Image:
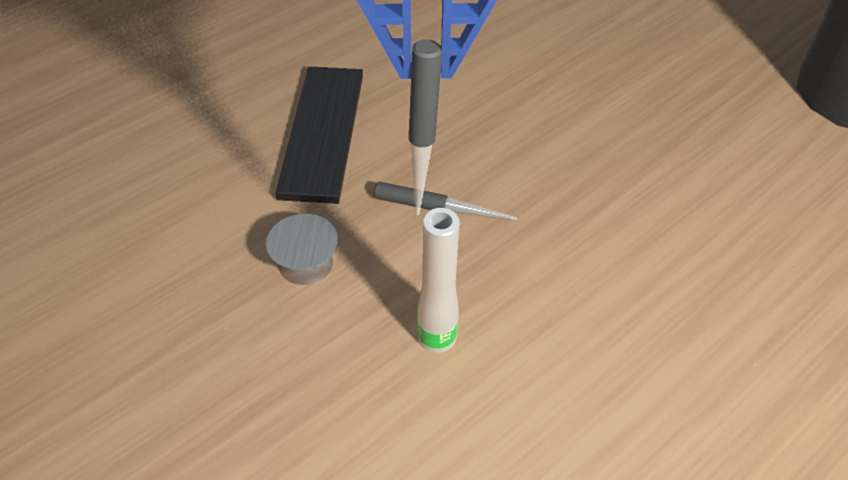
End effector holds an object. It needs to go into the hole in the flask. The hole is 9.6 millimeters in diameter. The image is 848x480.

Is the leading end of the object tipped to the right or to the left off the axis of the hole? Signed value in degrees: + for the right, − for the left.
-2

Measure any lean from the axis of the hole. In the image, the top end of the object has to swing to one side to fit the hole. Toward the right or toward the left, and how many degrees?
Toward the left, 2°

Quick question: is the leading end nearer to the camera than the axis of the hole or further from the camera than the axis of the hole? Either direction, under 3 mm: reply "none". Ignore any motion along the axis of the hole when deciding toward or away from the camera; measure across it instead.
none

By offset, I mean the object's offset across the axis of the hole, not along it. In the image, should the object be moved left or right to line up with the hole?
Right

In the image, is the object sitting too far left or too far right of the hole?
Left

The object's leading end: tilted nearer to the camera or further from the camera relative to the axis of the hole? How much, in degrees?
nearer, 2°

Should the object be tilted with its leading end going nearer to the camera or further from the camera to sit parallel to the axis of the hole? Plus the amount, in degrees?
further, 2°

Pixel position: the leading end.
[417, 213]

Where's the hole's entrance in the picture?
[441, 220]

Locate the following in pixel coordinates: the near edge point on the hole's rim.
[441, 229]

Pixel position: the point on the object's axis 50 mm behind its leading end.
[422, 122]

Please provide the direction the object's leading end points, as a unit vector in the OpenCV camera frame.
[-0.05, 0.65, 0.75]

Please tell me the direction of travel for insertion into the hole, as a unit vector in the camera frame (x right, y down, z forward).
[-0.01, 0.63, 0.78]

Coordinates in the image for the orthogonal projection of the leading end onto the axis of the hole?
[441, 213]

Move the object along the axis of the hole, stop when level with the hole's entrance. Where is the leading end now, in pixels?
[417, 221]
